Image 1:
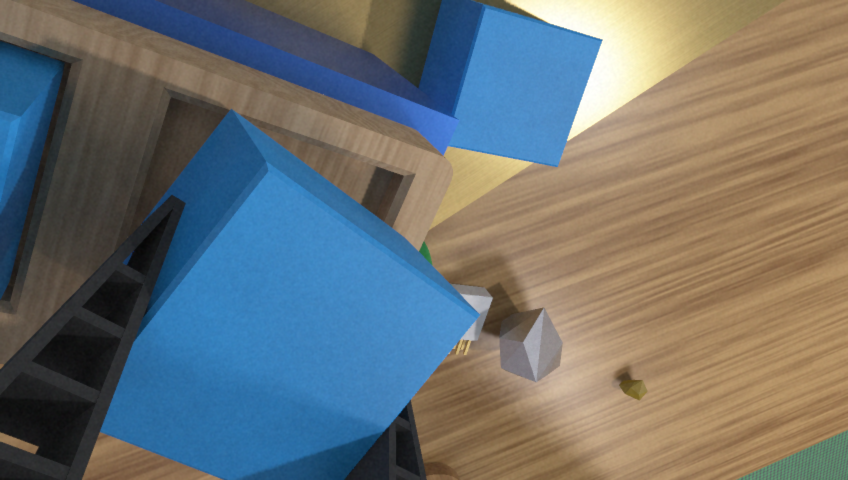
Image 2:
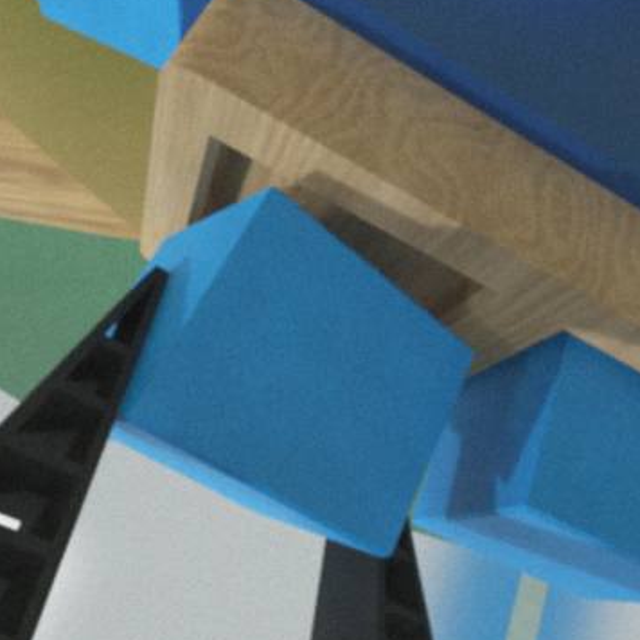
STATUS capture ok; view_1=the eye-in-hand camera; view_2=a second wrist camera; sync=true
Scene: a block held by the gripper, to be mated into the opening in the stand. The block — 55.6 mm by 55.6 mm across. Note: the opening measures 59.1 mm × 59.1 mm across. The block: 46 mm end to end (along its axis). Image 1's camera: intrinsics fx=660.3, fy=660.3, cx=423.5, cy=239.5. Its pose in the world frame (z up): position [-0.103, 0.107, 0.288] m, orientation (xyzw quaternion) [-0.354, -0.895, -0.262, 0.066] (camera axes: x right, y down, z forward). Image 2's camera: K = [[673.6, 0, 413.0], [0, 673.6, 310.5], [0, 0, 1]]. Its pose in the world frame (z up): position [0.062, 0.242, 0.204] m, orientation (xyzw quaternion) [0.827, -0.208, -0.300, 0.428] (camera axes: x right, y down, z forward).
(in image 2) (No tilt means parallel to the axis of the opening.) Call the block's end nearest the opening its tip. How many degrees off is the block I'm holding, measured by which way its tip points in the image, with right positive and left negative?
3°
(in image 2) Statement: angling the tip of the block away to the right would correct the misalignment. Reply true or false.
false
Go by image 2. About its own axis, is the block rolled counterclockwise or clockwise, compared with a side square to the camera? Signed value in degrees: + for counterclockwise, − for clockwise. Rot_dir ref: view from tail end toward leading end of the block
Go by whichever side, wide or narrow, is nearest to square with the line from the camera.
-23
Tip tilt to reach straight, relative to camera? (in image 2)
4° away from the camera.
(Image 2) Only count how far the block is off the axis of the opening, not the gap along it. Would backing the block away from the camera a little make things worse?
No
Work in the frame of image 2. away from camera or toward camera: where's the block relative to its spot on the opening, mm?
toward camera, 2.6 mm
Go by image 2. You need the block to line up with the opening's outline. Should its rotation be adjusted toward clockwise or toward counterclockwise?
It should be adjusted toward counterclockwise.
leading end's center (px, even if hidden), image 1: x=255, y=265
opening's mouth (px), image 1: x=257, y=248
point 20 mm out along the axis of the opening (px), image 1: x=265, y=287
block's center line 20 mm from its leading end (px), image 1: x=269, y=301
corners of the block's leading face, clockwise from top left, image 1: x=231, y=113, x=399, y=237, x=274, y=390, x=87, y=298
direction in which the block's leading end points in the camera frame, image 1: [-0.38, -0.37, 0.85]
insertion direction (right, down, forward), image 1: [-0.30, -0.42, 0.85]
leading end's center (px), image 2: x=313, y=289
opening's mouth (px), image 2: x=317, y=277
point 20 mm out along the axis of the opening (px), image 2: x=282, y=351
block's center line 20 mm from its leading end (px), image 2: x=271, y=365
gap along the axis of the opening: 4.3 mm
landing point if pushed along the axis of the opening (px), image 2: x=320, y=273
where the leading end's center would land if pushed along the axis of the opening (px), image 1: x=253, y=257
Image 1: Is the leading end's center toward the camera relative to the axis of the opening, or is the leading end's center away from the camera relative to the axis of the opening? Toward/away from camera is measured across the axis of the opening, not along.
away
